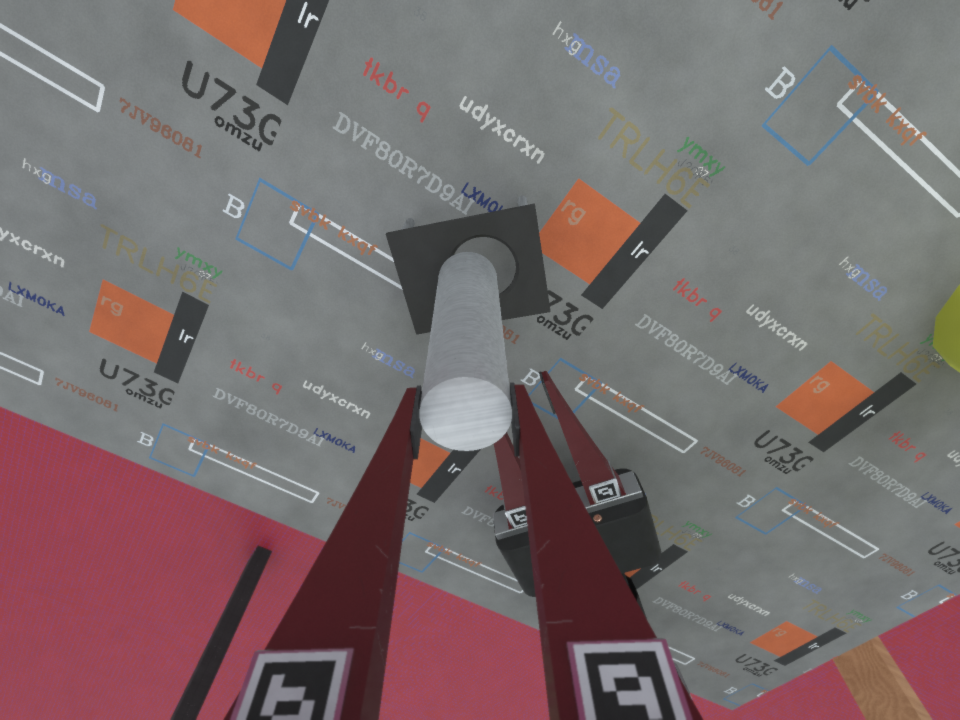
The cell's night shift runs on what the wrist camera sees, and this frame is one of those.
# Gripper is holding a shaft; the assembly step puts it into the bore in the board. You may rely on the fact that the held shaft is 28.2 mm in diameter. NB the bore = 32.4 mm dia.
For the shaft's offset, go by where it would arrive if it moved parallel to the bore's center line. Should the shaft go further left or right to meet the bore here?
right

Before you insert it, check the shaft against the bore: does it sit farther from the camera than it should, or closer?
Farther

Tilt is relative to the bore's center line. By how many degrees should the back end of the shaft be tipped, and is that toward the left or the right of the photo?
2.6°, toward the left.

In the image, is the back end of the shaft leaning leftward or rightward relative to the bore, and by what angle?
Rightward, 2.6°

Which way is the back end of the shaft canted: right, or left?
It's canted right.
